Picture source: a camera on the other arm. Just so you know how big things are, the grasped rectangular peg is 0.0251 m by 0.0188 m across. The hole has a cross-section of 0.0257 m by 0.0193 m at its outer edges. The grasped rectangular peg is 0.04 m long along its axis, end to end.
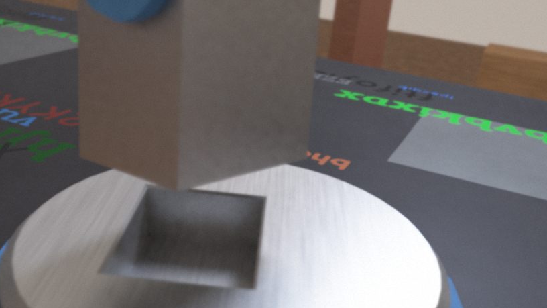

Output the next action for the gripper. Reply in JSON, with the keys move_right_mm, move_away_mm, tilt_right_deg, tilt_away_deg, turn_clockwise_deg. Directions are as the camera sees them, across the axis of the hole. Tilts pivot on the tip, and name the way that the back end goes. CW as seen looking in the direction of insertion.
{"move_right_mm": -0.3, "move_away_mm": 0.0, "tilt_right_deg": 0, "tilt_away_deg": -9, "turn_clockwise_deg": -37}
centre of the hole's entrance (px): (193, 229)
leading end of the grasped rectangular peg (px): (198, 158)
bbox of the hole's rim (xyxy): [100, 185, 264, 287]
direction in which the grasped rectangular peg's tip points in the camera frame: [-0.07, 0.96, 0.26]
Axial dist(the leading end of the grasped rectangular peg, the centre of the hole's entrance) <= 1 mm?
no
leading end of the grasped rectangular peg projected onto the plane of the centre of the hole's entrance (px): (195, 229)
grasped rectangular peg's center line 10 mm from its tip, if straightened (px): (202, 88)
